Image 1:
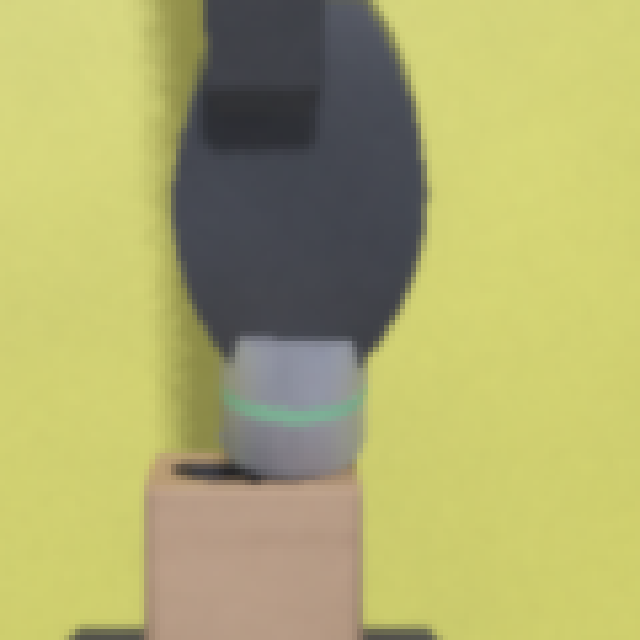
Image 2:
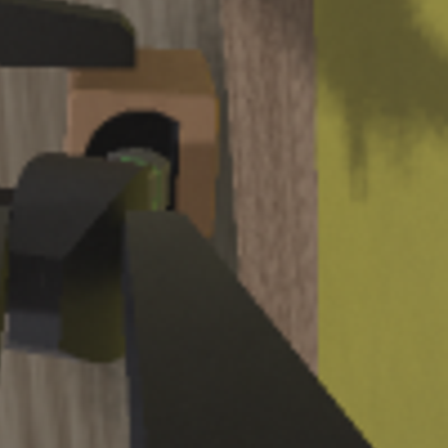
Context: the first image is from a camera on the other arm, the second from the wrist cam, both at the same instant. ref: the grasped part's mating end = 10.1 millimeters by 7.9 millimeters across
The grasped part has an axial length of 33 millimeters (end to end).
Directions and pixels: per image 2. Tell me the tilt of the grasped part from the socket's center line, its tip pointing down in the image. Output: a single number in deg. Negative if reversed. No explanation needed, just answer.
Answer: -1
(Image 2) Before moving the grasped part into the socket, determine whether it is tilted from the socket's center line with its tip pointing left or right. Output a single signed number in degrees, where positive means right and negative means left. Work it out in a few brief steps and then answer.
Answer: Tip at (139,197)
30 mm back along its center line: (44,291)
If it were straight, that would be at (150,293)
The difference has a component of 106.1 px left
At about 12.18 px/mm, that's 106.1 / 12.18 = 8.7 mm
Its rear end leans asin(8.7 / 30) = 17° that way, so its tip points right
So: 17
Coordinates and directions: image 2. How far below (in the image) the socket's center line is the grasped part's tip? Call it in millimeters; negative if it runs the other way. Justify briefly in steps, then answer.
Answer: Tip at (139,197), socket at (141,167)
Gap along the axis ≈ 1.5 mm
Pushed straight in, it lands at (139,193)
Its miss has a component of 26.4 px down in the image
Scale that way ≈ 9.89 px/mm
Offset = 26.4 / 9.89 = 2.7 mm
So: 2.7
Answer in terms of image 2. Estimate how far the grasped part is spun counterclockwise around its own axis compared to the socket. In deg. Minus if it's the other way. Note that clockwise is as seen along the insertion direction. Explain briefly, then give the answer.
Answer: Across its tip, its midline runs from (102,192) to (177,202)
Matched to the socket, that would run from (102,193) to (177,201)
So it's rolled about 1° clockwise
So: -1
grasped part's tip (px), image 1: (291,447)
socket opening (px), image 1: (253,468)
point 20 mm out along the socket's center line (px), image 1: (253,182)
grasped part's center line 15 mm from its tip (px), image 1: (297,247)
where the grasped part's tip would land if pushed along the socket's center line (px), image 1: (291,469)
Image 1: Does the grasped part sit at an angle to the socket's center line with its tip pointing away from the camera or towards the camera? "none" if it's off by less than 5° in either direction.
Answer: away
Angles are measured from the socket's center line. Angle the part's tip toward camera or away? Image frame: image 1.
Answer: toward
